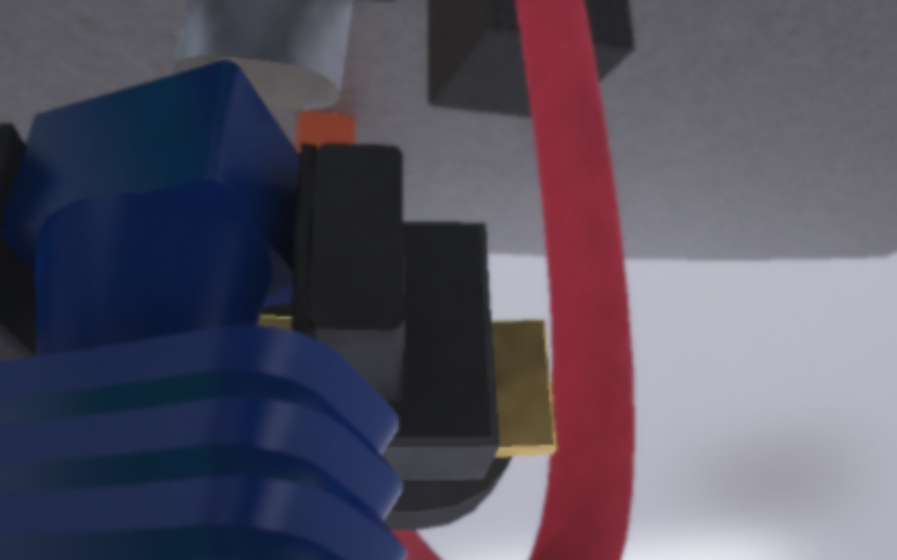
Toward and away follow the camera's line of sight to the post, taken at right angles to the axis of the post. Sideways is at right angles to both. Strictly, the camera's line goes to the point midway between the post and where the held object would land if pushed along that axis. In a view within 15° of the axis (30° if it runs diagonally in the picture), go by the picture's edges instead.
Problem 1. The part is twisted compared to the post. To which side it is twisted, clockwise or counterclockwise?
Counterclockwise
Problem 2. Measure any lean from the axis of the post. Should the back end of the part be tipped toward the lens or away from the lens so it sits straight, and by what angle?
Away from the lens, 23.3°
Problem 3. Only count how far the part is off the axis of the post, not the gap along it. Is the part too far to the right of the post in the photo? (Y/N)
N
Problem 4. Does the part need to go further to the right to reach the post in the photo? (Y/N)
Y
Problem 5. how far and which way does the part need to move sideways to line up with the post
8 mm right
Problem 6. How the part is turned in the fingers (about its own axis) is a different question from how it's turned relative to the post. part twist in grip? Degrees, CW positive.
-22.7°
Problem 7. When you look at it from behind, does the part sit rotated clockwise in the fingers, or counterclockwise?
counterclockwise
